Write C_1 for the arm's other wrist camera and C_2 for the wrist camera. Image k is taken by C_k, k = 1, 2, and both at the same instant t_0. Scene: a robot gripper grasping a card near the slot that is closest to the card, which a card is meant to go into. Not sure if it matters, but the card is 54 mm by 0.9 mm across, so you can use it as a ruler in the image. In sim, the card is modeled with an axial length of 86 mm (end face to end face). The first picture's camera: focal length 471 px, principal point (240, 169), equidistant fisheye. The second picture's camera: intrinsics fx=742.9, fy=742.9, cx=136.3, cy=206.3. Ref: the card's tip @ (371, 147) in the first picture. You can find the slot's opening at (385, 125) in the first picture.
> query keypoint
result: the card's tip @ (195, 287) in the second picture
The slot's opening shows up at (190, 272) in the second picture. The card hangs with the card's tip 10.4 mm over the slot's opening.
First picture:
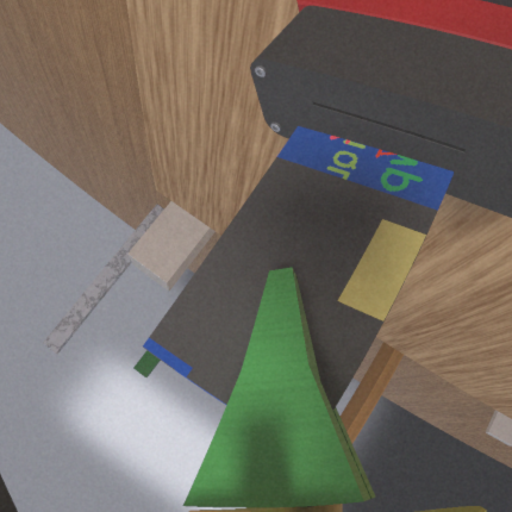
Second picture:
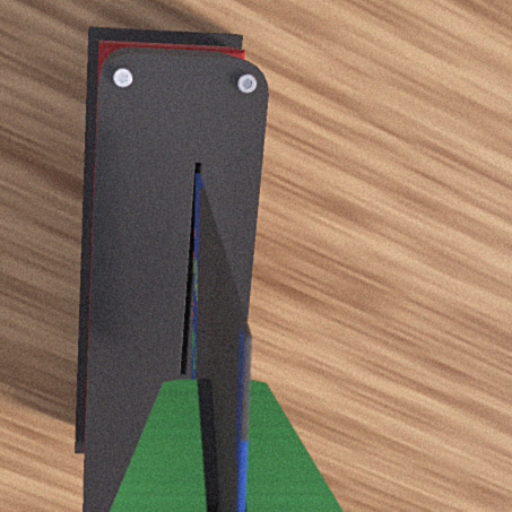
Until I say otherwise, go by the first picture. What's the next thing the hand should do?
Swing the card's back end 3° toward the camera, pivoting on its tip. Twist it 3° clockwise, as seen from its back end. Then slide it straight in.
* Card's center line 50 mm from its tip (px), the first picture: (290, 284)
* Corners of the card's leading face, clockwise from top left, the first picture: (301, 126), (449, 169), (449, 171), (302, 128)
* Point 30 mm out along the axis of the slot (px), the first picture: (343, 194)
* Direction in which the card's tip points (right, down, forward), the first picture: [0.54, -0.74, 0.39]
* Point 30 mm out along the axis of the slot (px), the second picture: (205, 321)
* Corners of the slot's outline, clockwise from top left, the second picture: (194, 167), (200, 167), (185, 370), (180, 370)
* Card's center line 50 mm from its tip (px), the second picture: (213, 396)
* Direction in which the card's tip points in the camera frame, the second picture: [0.01, -0.25, 0.97]
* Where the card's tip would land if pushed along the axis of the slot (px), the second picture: (190, 272)
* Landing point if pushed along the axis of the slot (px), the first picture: (385, 125)
